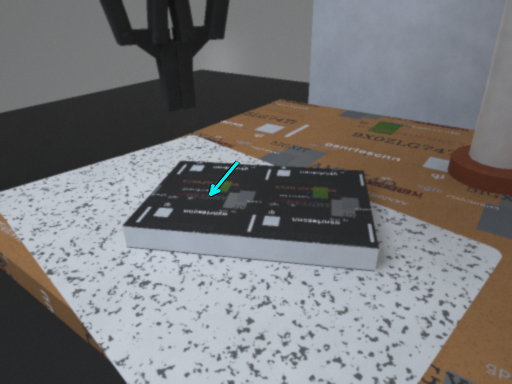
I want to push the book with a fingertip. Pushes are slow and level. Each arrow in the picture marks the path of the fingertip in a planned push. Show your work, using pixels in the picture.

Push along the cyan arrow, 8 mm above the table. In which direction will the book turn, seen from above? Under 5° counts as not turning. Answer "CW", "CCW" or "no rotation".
Center of mass: [258, 204]
Path: [237, 162] to [210, 194]
Looking along the push, its line passes 52 mm right of the center of mass.
Pushing on the right turns it counterclockwise.
Answer: CCW
